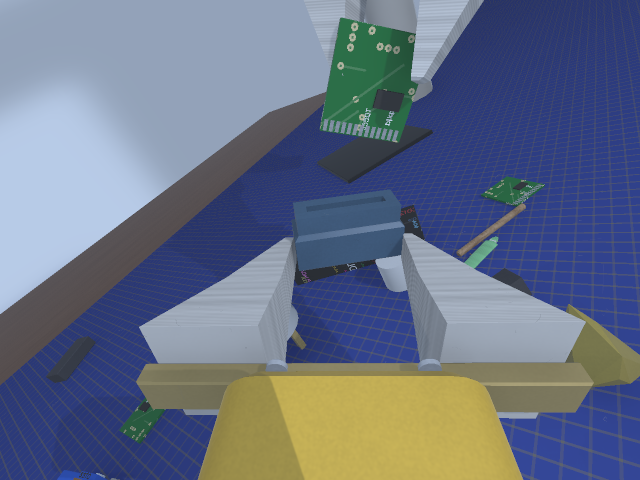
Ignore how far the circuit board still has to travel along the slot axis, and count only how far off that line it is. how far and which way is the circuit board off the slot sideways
5 mm right
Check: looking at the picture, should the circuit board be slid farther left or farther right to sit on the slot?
Farther left
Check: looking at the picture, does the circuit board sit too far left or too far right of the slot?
Too far right
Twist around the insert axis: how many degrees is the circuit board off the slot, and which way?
4°, clockwise
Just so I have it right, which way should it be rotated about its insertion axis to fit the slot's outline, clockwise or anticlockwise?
Anticlockwise
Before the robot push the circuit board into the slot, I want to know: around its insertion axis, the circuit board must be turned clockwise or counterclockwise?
Counterclockwise
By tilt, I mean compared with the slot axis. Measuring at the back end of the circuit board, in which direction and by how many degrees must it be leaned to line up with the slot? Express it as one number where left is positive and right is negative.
+14°
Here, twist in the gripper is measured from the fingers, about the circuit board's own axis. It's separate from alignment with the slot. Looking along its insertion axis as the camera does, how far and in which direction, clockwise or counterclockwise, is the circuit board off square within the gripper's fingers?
It's 31° counterclockwise off square in the fingers.
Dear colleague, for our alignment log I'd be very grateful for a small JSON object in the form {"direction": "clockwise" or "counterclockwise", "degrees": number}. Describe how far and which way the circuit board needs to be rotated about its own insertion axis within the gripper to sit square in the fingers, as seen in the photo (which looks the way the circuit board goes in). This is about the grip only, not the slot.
{"direction": "clockwise", "degrees": 31}
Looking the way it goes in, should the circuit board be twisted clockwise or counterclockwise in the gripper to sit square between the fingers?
It should be twisted clockwise in the gripper.
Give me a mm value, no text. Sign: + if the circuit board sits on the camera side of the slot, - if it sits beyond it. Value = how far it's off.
-3
